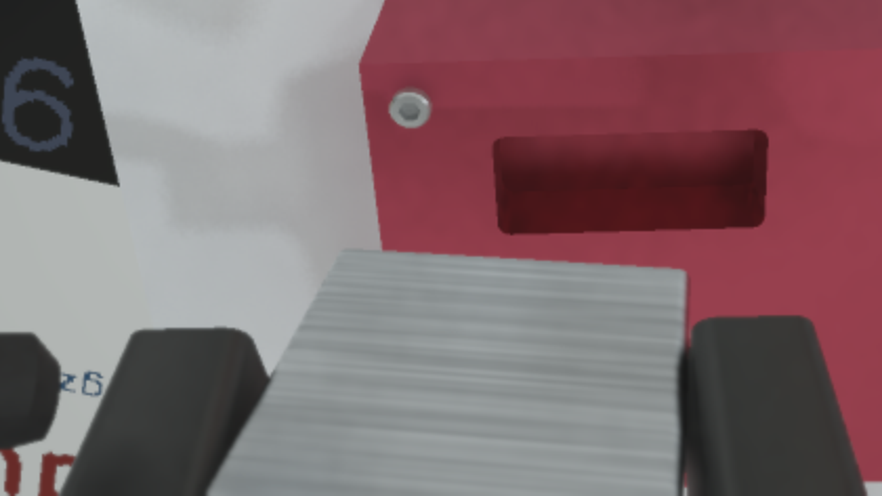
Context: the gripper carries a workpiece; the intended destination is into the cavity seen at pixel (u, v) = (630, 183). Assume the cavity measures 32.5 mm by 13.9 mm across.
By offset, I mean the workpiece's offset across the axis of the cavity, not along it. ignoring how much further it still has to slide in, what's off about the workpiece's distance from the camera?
it's too close
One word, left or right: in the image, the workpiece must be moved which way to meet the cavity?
right
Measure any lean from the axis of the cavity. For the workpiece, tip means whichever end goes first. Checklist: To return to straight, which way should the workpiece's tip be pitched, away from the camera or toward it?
The tip should be pitched 1.9° toward the camera.
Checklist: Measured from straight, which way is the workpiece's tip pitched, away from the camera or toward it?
The tip is pitched 1.9° away from the camera.
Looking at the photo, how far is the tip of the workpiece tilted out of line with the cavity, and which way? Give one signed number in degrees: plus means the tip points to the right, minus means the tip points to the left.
7.4°
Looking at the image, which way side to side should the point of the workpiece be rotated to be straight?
Left
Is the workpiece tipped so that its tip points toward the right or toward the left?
Its tip points toward the right.
